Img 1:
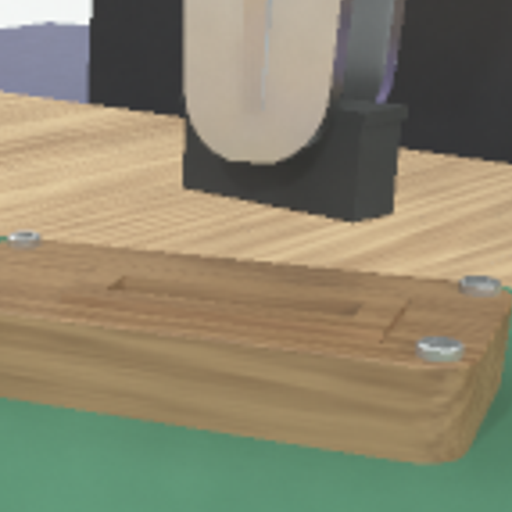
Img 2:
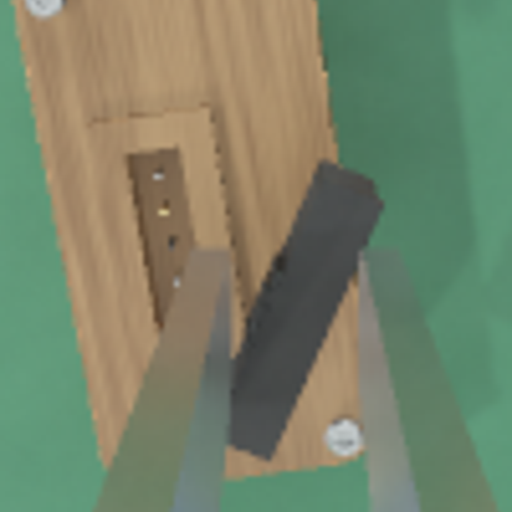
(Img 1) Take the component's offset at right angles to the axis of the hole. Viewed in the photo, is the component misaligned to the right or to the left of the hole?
Right
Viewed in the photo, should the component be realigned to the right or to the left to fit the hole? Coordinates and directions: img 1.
Left
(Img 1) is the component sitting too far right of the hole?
yes
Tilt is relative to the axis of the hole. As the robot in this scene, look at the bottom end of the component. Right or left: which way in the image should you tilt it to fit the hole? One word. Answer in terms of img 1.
left
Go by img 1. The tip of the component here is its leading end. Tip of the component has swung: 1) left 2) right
2
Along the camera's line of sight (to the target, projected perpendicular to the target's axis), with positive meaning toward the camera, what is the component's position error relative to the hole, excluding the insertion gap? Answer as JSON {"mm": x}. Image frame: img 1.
{"mm": -18.8}
